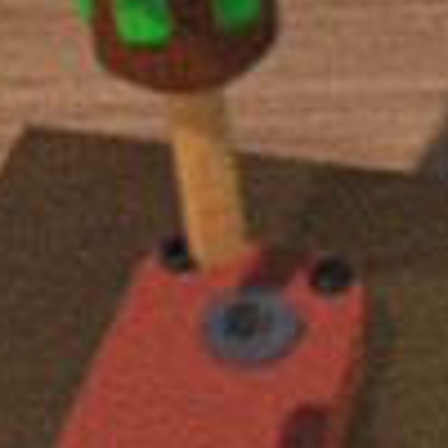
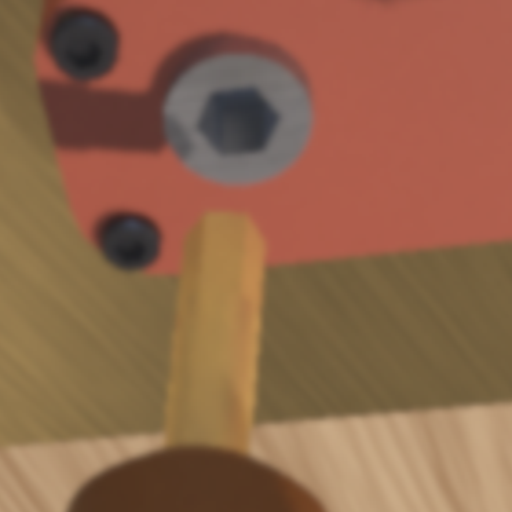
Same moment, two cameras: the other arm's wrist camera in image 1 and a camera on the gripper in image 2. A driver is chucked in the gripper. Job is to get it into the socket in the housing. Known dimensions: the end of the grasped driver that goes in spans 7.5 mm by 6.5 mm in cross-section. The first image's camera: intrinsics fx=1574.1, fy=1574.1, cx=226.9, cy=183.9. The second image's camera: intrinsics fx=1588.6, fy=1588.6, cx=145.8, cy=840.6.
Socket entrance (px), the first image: (248, 320)
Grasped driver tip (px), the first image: (219, 252)
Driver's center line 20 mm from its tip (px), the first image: (200, 129)
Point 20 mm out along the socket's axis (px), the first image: (240, 209)
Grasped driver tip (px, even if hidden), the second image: (225, 235)
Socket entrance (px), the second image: (237, 122)
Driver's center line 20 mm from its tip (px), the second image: (210, 407)
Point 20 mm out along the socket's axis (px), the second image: (231, 272)
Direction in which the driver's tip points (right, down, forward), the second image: [0.09, -0.91, 0.41]
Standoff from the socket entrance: 10.6 mm
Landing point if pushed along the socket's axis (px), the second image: (228, 159)
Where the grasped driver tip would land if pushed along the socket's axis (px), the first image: (223, 309)

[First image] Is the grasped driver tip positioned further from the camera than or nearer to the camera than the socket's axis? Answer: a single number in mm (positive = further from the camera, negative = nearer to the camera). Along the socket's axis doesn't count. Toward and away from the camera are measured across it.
2.5

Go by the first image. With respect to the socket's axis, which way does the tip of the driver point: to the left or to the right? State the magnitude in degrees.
3 deg right

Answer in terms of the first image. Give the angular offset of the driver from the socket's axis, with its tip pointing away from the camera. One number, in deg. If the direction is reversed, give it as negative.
-4

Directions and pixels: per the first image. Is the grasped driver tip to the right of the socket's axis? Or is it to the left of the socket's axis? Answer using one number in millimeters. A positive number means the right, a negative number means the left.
-3.3

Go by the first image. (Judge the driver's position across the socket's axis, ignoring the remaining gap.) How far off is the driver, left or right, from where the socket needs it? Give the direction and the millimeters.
3.3 mm left

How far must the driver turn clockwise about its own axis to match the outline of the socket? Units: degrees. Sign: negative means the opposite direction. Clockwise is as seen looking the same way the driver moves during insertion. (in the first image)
-12

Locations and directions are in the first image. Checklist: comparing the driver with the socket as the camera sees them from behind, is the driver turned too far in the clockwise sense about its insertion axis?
Yes
